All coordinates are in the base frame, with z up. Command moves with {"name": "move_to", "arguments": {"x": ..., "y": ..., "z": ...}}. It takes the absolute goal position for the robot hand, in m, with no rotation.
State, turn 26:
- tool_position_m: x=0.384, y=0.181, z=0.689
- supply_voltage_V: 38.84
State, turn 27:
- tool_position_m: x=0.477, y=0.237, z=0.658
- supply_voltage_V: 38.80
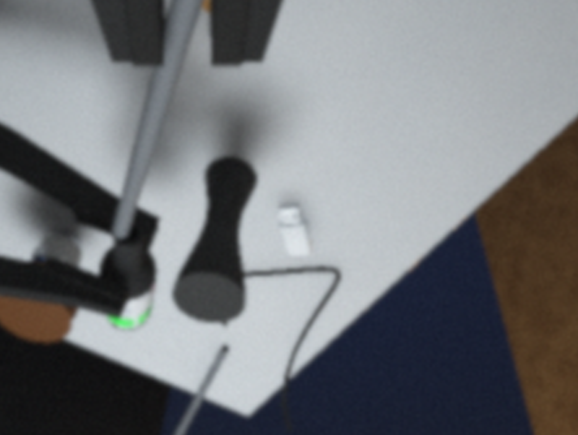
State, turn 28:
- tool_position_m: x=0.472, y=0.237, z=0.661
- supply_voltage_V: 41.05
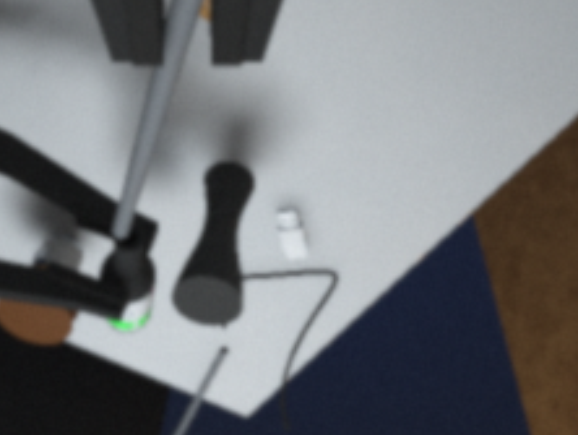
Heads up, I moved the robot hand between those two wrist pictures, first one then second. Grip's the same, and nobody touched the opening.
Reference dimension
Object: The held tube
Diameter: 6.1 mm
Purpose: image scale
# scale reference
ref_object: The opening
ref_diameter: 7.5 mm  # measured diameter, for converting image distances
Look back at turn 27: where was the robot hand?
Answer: x=0.477, y=0.237, z=0.658
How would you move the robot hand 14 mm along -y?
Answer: {"name": "move_to", "arguments": {"x": 0.472, "y": 0.223, "z": 0.661}}
